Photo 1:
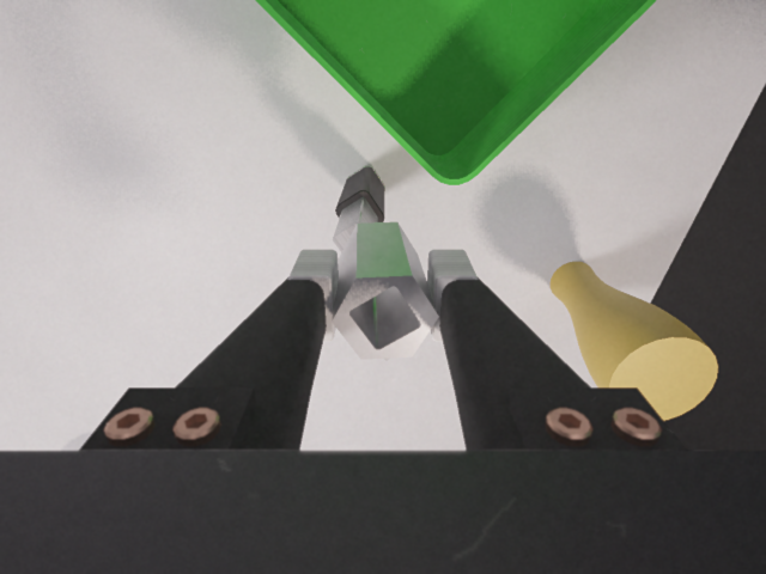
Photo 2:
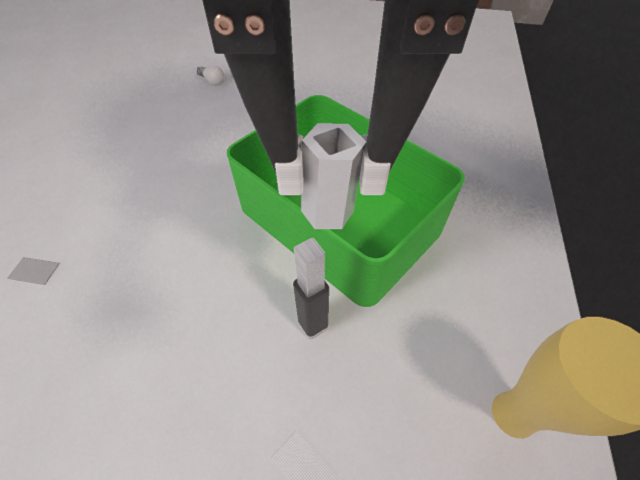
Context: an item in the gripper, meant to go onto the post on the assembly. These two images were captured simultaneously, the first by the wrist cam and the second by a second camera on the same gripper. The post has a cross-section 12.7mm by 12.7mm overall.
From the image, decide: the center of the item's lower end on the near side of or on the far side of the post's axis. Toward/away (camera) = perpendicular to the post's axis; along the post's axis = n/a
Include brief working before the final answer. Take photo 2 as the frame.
Photo 2: leading end at (327, 211), post at (309, 250)
Photo 1: leading end at (378, 255), post at (354, 243)
Let g be the gap along the axis, d the offset away from photo 2's camera, and s the offset to the right in photo 2
s ≈ 9.8 mm
In photo 2 it looks 18.5 mm out along the axis: 0.56 g + 0.83 d - 0.04 s = 18.5
In photo 1 it looks 2.1 mm out along the axis: 0.35 g - 0.91 d - 0.21 s = 2.1
Solving: g = 25.8 mm, d = 5.4 mm
=> Far side
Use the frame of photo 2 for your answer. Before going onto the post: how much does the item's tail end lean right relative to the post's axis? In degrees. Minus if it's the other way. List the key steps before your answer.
Leading end at (327, 211)
30 mm back along its center line: (332, 165)
If it were straight, that would be at (328, 166)
The difference has a component of 3.9 px right
At about 2.35 px/mm, that's 3.9 / 2.35 = 1.7 mm
Its tail end leans asin(1.7 / 30) = 3° that way, so its leading end points left
=> +3
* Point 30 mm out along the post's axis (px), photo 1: (348, 275)
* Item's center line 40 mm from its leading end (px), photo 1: (384, 313)
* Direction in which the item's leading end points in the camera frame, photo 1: [-0.05, -0.42, 0.91]
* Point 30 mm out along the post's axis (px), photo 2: (307, 214)
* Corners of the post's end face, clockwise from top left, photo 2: (293, 247), (312, 237), (325, 253), (305, 264)
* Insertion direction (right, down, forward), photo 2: [0.01, 0.58, 0.81]
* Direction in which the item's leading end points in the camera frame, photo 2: [-0.05, 0.59, 0.80]
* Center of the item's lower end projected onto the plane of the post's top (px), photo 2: (326, 241)
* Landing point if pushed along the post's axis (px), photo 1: (379, 230)
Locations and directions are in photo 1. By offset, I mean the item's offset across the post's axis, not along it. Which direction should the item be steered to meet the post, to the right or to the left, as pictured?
It should be steered to the left.
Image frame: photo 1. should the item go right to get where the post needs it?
no
